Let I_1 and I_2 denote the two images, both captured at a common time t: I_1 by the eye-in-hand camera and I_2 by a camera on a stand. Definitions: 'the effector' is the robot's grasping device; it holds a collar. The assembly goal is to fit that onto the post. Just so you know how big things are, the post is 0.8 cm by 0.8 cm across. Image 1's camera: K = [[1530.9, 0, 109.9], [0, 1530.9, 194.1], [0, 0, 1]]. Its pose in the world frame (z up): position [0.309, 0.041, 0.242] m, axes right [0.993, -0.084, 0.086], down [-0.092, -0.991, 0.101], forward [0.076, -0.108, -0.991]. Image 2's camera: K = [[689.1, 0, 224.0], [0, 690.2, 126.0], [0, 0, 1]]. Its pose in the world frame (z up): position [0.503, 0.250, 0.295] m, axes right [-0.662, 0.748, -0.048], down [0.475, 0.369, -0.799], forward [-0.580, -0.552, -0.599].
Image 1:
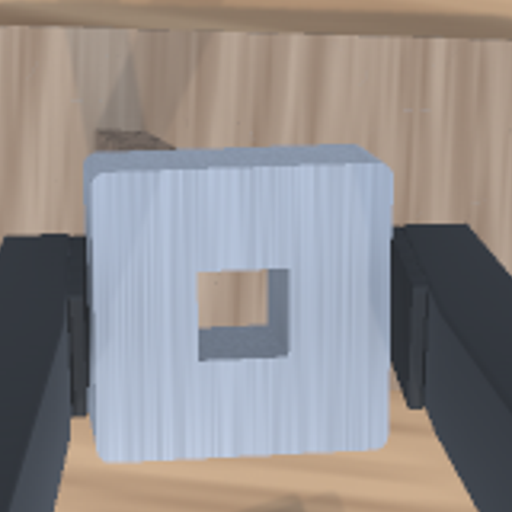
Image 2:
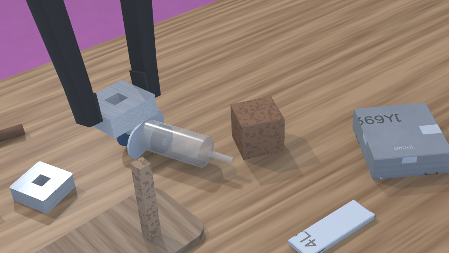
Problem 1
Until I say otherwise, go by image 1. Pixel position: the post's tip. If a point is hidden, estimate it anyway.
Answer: (161,190)
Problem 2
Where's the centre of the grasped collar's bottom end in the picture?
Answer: (225,285)
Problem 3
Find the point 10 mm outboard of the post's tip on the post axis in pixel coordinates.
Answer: (171,198)
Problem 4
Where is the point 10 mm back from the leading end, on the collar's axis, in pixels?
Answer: (241,312)
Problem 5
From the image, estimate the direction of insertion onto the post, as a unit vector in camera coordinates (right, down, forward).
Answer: [-0.09, -0.10, 0.99]
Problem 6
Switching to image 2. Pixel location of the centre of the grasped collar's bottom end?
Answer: (120,117)
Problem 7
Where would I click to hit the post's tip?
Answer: (140,163)
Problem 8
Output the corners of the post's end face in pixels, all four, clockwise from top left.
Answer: (130,163), (142,156), (151,163), (139,170)
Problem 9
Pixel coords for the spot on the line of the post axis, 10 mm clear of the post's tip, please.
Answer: (138,148)
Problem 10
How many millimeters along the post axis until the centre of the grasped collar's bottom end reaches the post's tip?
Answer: 29 mm
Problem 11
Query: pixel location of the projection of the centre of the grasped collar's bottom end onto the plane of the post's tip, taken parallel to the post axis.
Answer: (128,160)
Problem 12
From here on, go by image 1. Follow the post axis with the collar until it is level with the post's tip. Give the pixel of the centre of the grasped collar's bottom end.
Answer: (187,247)
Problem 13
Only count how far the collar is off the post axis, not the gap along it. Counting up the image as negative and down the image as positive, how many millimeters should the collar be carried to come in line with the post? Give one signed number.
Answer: -7 mm
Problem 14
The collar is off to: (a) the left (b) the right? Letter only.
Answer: b
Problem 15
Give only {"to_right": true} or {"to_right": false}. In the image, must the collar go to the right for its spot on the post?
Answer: {"to_right": false}
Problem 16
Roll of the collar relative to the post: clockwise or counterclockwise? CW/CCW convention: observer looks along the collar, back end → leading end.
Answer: Counterclockwise
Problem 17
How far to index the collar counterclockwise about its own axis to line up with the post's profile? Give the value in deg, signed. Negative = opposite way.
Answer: -3
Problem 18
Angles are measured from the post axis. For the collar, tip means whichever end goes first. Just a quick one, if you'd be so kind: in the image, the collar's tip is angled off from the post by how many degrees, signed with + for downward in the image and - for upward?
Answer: -6°
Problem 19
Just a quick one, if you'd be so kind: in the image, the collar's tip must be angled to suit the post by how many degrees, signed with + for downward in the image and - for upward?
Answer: +6°
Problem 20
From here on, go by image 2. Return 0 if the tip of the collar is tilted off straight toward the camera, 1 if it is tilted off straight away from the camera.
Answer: 0
